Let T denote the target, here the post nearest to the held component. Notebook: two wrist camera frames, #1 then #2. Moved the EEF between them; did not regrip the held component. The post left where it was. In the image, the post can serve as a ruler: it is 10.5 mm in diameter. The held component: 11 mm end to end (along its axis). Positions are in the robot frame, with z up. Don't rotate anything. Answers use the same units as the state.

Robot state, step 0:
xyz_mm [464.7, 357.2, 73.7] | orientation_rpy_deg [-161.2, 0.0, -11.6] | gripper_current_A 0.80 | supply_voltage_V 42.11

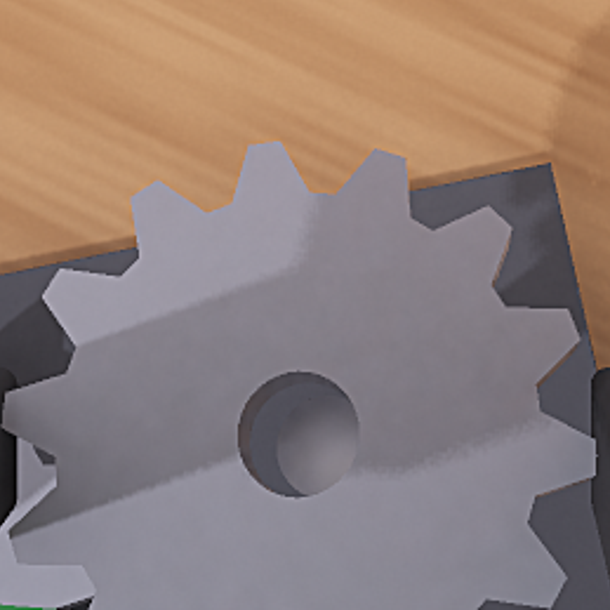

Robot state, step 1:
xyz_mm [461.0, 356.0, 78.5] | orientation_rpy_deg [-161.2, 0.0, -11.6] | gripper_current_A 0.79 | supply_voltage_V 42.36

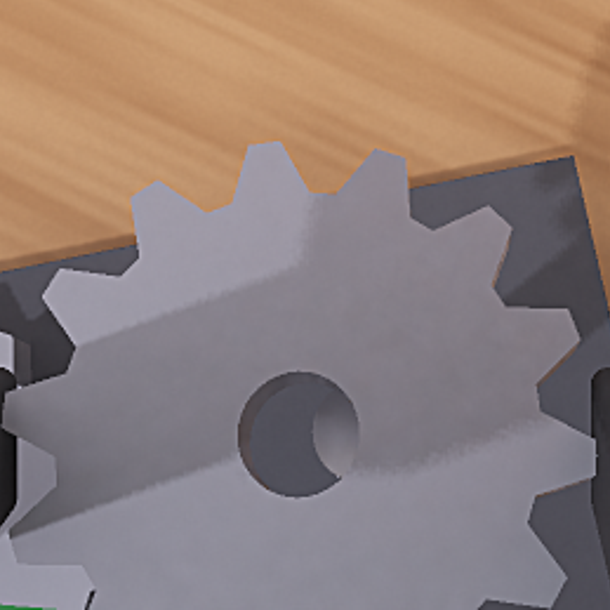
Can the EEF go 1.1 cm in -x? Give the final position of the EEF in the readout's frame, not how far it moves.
[450.0, 356.0, 78.5]

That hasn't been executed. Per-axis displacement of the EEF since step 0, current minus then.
[-3.7, -1.2, 4.8]

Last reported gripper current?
0.79 A
